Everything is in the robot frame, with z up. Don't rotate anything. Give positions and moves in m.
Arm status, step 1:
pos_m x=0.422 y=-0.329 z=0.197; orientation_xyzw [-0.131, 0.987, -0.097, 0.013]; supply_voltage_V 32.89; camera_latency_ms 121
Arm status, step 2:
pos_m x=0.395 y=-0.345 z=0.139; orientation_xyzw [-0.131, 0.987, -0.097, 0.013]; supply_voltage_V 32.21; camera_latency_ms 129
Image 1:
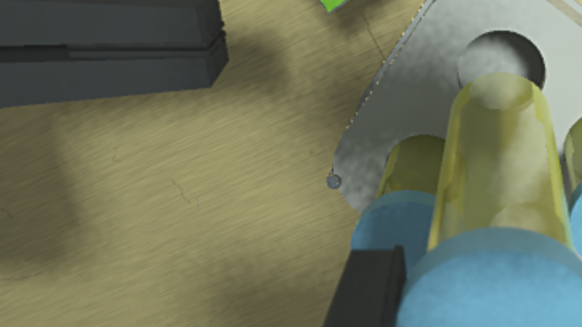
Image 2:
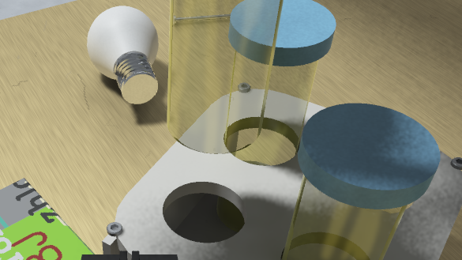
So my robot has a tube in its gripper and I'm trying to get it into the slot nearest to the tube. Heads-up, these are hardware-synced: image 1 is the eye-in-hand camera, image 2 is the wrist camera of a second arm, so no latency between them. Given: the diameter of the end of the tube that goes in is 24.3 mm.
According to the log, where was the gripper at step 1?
x=0.422 y=-0.329 z=0.197
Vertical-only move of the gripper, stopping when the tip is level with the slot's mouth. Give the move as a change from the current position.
x=0.000 y=0.000 z=-0.033
